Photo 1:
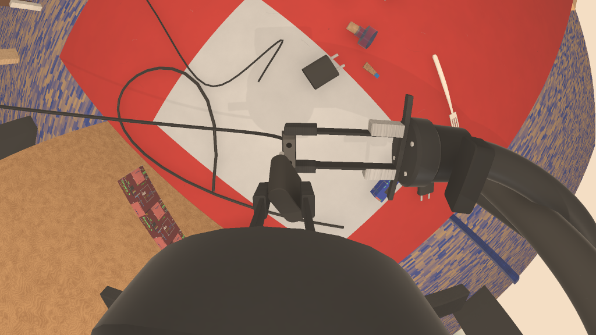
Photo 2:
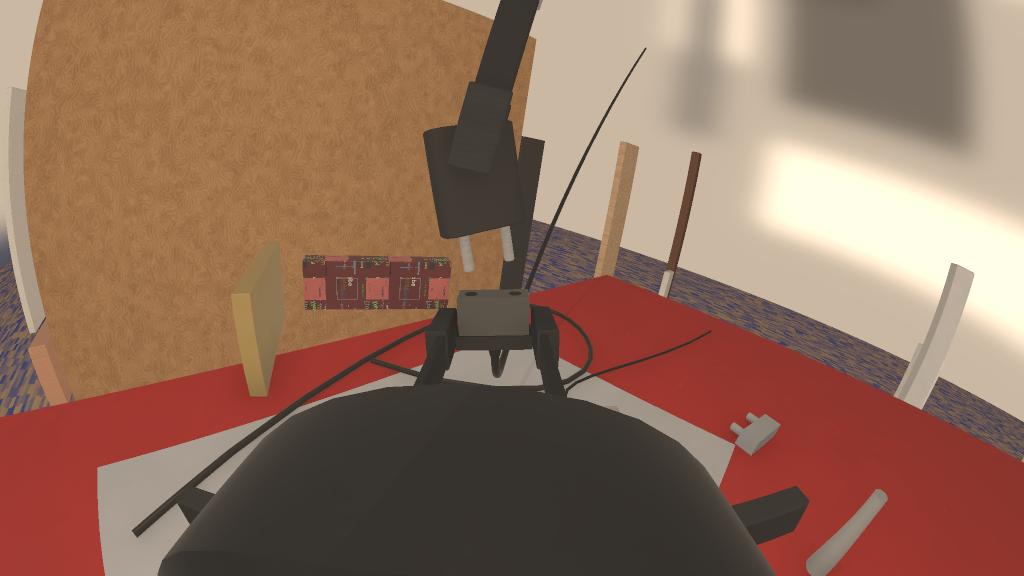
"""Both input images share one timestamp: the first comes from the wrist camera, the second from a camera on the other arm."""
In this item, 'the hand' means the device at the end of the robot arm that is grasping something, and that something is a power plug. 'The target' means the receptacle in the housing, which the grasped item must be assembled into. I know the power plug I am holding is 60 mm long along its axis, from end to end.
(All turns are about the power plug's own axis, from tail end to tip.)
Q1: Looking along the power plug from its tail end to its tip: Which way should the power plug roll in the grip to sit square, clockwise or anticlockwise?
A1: Clockwise
